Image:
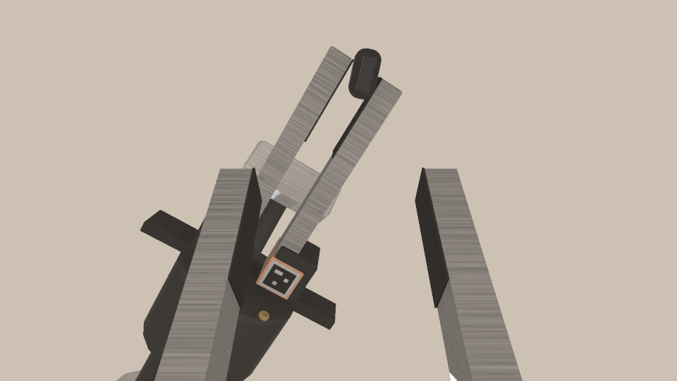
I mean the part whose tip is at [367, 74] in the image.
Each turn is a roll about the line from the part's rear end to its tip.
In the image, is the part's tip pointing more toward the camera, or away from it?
toward
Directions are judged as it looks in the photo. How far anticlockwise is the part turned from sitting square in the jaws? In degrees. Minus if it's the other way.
19
